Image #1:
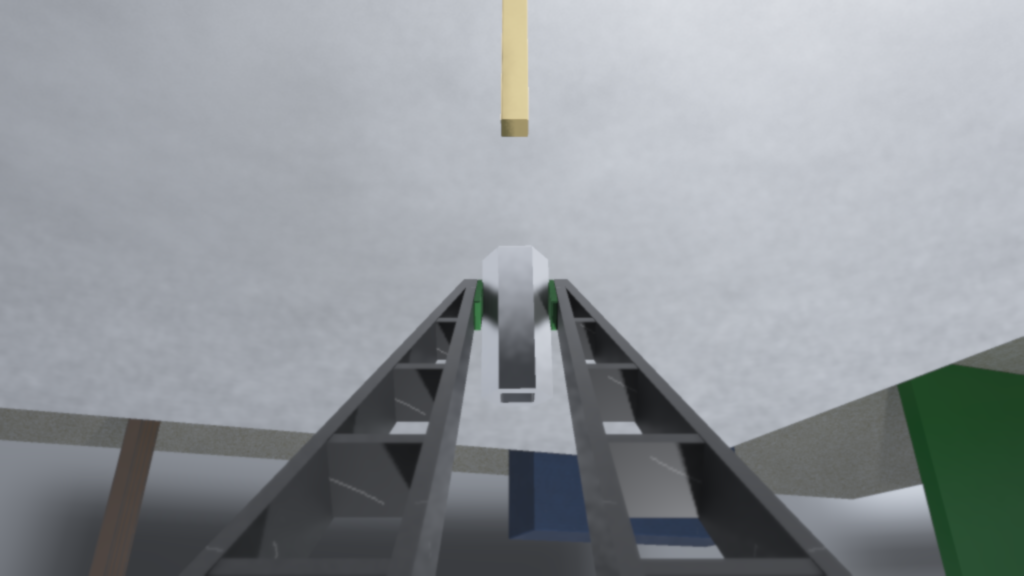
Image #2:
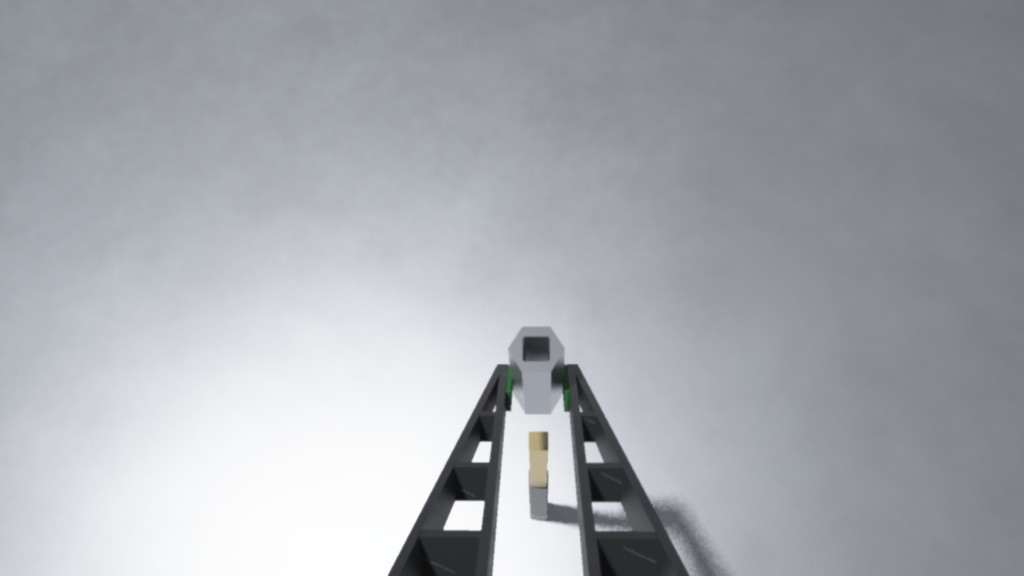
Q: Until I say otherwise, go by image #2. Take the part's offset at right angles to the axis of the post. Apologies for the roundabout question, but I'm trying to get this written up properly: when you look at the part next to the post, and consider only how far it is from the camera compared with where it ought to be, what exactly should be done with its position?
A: Move it closer to the camera
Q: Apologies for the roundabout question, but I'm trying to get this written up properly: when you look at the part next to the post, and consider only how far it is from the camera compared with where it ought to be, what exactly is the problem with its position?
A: It's too far from the camera
